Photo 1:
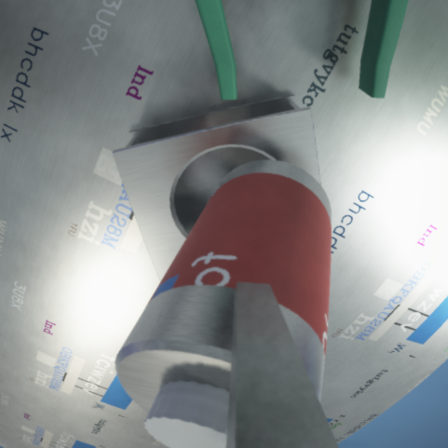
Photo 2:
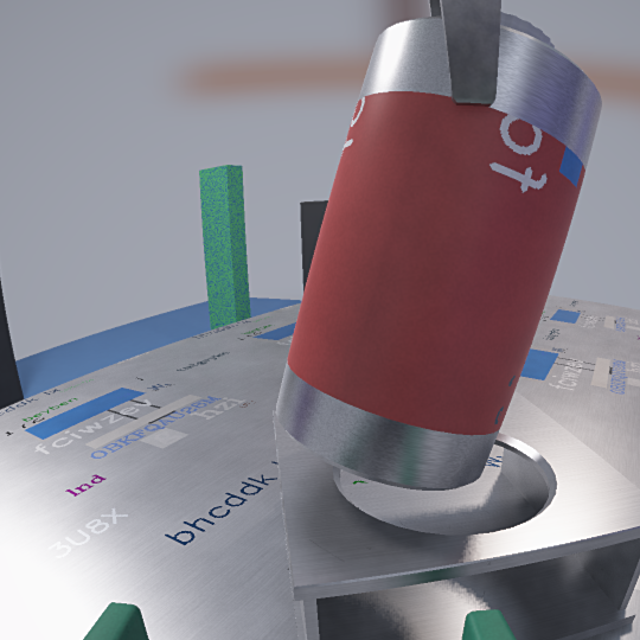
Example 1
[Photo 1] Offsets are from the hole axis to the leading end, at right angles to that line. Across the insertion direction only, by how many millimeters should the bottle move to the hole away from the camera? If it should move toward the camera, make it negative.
-4.6 mm
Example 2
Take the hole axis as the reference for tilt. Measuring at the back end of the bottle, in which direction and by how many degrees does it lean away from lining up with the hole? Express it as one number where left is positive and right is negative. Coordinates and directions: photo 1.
+16.6°
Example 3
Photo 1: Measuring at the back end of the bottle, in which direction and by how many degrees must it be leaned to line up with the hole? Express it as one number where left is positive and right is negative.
-16.6°
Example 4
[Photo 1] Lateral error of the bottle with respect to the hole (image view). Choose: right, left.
Right
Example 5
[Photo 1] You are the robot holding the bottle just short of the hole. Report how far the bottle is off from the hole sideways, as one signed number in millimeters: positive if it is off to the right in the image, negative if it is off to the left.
+19.6 mm
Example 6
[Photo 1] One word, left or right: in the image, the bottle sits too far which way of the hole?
right
